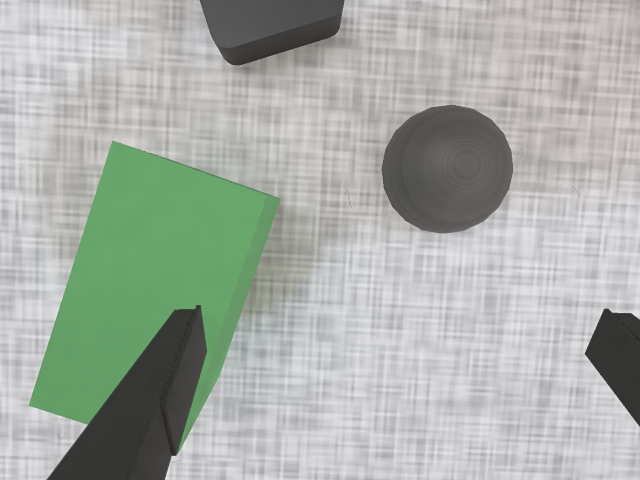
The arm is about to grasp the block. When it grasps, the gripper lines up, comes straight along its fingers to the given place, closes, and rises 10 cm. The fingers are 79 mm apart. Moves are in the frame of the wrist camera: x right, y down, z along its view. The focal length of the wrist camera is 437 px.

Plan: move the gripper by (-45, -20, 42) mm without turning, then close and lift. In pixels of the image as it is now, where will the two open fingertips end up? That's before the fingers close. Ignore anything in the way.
(88, 233) and (355, 237)

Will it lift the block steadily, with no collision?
Yes
